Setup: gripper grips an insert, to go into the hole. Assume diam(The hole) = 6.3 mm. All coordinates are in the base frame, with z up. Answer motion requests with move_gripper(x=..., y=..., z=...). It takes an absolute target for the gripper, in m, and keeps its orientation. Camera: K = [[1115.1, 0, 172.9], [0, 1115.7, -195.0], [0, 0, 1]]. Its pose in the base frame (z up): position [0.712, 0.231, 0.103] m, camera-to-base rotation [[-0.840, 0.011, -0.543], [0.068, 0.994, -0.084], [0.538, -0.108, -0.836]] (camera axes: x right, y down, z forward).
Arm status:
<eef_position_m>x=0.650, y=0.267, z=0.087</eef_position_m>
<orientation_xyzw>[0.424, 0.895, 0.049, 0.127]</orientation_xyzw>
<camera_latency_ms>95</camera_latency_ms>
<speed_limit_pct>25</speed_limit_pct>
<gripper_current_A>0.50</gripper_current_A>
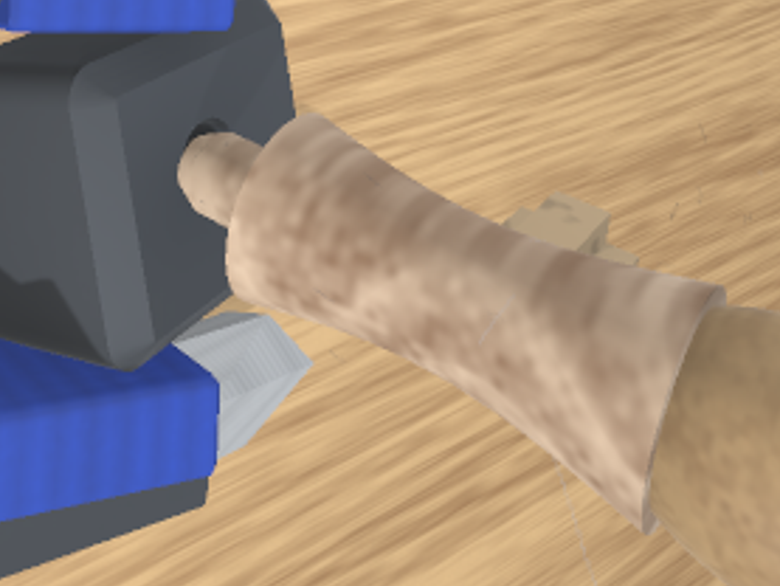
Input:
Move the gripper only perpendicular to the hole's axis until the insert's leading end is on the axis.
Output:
move_gripper(x=0.648, y=0.268, z=0.086)
